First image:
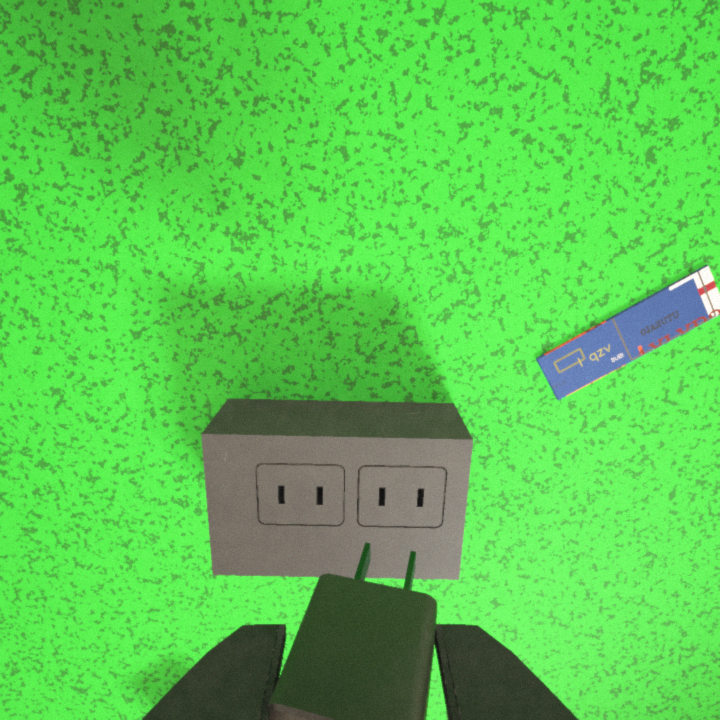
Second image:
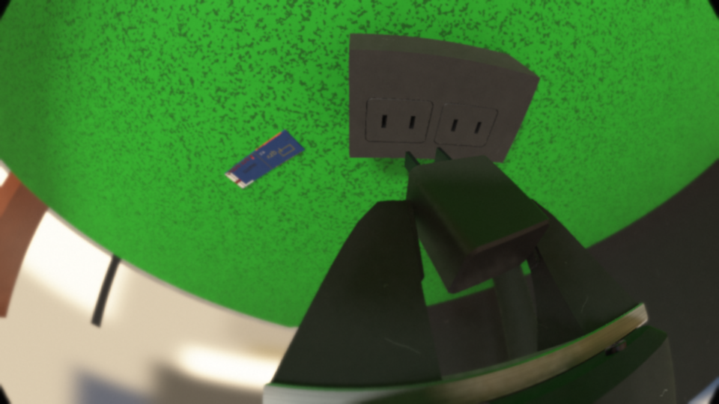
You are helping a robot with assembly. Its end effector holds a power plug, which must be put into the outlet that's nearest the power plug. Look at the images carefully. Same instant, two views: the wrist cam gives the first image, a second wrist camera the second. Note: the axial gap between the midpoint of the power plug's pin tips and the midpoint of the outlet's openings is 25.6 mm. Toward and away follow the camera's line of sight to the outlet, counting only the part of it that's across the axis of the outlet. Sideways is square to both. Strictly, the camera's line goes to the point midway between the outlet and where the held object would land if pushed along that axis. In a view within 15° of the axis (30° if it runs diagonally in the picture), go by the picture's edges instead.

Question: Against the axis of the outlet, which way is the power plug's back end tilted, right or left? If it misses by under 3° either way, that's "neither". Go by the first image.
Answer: left

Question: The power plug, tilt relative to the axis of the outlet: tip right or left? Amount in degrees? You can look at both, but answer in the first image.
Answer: 15° right

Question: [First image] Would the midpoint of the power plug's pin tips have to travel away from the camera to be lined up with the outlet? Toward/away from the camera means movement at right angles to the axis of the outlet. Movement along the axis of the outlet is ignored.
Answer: no

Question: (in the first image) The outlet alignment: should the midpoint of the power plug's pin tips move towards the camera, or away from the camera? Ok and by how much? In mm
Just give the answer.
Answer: 0.9 mm towards

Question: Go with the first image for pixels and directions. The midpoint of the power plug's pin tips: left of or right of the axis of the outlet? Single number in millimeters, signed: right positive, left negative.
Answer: -5.3

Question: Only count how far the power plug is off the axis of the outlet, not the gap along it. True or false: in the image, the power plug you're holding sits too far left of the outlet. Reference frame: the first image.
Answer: True

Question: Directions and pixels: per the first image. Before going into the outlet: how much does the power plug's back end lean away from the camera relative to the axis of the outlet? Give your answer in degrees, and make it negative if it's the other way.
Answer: 7

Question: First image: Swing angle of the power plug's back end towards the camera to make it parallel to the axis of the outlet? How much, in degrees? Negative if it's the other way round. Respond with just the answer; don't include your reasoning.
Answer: 7

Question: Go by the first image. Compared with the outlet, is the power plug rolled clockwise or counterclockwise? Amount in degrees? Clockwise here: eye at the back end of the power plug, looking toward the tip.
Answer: 1° counterclockwise
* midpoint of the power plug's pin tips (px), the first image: (390, 554)
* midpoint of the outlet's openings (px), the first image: (401, 497)
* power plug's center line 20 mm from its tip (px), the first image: (374, 618)
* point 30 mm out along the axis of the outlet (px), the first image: (410, 560)
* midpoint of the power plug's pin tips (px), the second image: (421, 155)
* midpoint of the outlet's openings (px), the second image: (398, 121)
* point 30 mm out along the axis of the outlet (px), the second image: (409, 167)
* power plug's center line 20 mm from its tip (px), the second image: (450, 189)
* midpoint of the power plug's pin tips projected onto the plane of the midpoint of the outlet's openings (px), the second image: (410, 119)
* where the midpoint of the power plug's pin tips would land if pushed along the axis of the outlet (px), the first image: (385, 501)

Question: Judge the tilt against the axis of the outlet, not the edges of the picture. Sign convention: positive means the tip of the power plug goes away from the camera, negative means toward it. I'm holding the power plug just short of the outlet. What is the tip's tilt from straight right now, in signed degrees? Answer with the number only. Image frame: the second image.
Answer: 3
